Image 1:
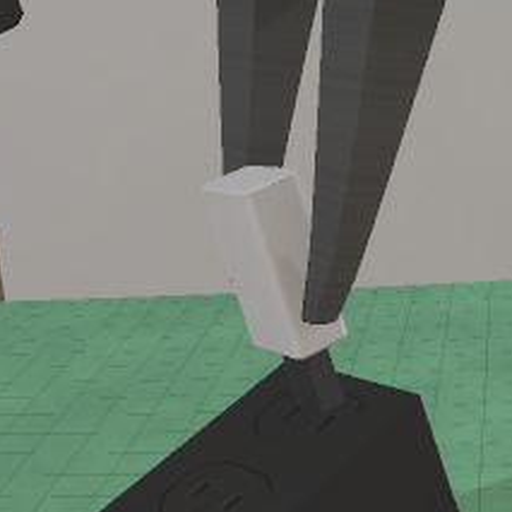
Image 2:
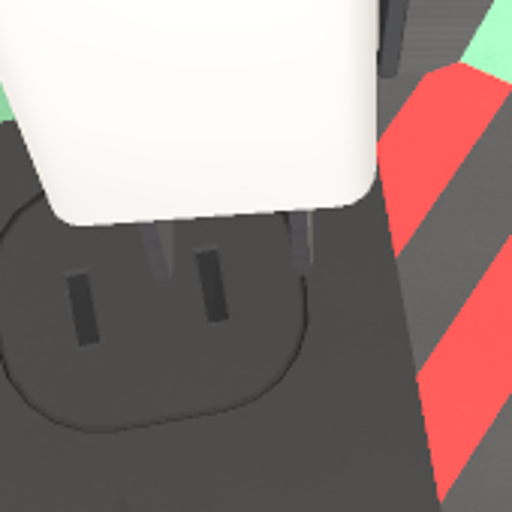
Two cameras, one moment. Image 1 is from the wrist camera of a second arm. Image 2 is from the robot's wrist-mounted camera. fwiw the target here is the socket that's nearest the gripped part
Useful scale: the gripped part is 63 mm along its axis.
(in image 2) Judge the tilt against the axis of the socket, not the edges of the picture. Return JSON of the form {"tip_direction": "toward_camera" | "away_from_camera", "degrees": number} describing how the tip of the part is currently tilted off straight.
{"tip_direction": "toward_camera", "degrees": 6}
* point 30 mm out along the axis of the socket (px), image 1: (271, 323)
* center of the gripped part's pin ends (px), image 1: (321, 402)
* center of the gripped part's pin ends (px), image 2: (233, 248)
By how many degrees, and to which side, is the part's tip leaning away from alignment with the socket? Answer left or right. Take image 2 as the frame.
8 degrees, right
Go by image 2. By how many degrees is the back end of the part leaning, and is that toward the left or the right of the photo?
8°, toward the left.
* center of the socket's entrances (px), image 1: (307, 416)
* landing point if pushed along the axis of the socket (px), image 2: (230, 280)
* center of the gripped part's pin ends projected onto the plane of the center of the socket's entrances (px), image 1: (329, 423)
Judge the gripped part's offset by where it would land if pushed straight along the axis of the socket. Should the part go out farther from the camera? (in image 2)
No
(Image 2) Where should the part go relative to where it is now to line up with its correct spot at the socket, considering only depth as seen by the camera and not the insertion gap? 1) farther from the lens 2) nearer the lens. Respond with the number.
2
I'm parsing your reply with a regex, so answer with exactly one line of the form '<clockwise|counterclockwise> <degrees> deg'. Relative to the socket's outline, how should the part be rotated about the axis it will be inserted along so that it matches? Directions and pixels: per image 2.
counterclockwise 10 deg
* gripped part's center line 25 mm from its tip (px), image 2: (200, 62)
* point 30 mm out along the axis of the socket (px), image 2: (139, 128)
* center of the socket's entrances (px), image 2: (147, 296)
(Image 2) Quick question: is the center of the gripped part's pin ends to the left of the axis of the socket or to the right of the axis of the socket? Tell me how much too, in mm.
right, 8.0 mm
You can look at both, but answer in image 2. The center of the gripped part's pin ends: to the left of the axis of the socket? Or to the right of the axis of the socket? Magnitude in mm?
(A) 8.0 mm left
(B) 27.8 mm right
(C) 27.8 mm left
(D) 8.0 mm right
D
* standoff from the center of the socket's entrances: 6.7 mm
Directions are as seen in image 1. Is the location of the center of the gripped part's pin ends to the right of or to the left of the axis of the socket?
right
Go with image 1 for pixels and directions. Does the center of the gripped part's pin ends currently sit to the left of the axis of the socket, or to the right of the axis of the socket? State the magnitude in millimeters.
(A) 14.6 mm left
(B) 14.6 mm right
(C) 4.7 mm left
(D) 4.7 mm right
D
